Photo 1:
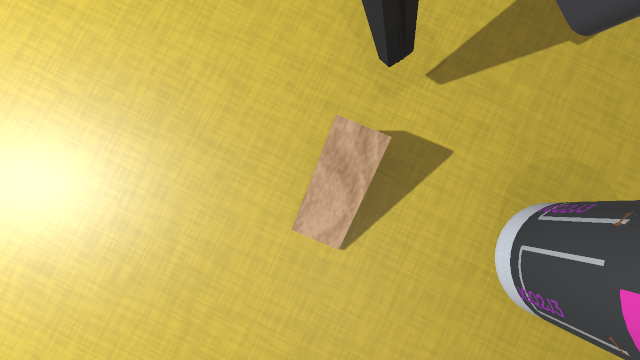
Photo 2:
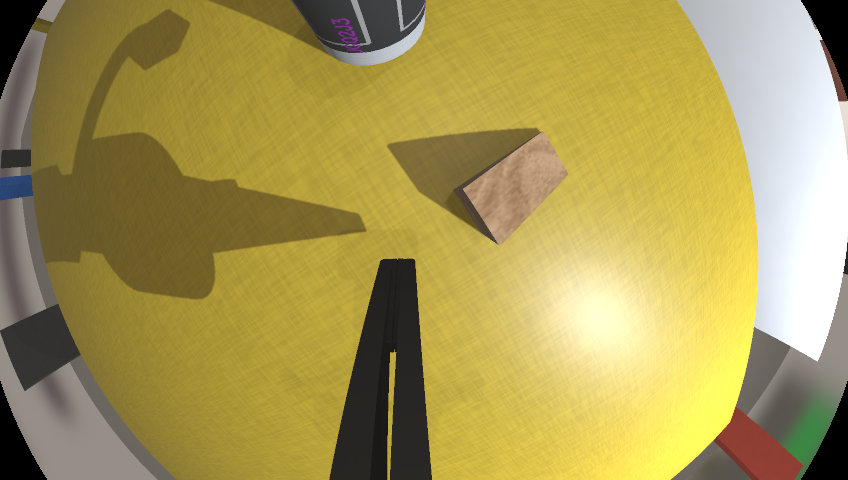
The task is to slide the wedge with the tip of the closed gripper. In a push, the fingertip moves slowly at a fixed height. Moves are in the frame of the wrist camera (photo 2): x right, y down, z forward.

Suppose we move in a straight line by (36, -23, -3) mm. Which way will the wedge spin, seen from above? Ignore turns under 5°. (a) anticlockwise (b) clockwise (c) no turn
c

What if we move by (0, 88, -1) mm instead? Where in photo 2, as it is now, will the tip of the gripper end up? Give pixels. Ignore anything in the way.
(402, 434)

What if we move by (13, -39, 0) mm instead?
(430, 173)

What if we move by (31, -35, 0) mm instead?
(471, 183)

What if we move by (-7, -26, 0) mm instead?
(382, 201)
